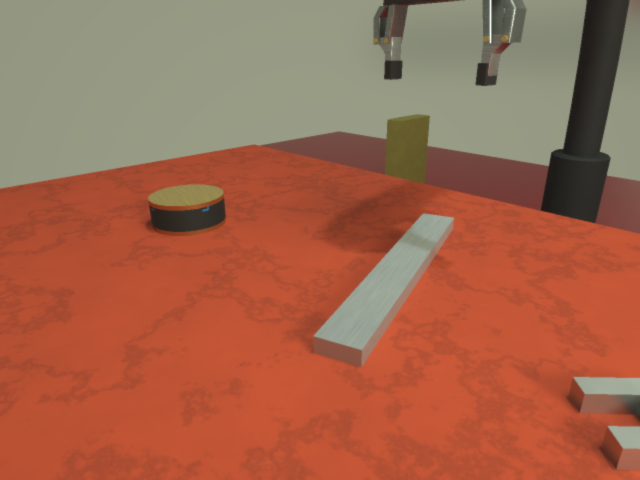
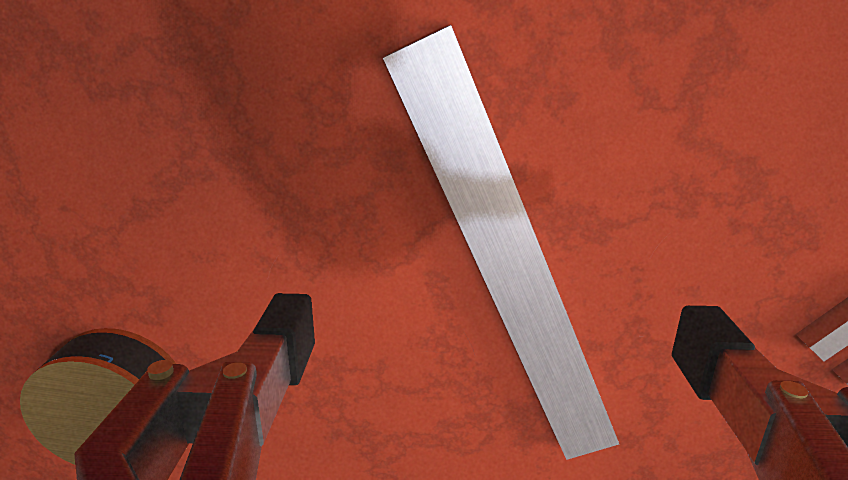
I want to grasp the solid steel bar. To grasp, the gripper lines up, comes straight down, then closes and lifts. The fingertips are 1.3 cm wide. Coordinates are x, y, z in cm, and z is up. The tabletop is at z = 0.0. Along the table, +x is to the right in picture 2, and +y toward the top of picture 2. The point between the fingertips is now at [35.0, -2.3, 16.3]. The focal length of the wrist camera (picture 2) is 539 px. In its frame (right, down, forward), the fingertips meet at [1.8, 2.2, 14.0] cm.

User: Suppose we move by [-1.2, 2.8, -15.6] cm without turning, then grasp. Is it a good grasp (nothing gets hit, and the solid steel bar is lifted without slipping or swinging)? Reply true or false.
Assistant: false

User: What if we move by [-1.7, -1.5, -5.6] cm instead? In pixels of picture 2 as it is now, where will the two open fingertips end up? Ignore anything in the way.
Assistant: [304, 272] and [559, 280]

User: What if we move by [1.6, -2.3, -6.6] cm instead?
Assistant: [396, 280] and [639, 287]

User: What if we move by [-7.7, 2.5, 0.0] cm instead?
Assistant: [1, 226] and [376, 236]

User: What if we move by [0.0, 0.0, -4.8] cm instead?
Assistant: [345, 245] and [620, 252]

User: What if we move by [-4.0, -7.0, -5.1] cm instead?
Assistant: [259, 399] and [492, 407]

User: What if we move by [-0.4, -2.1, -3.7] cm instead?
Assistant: [330, 314] and [608, 323]

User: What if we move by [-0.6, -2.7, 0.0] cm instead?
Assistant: [299, 402] and [634, 414]
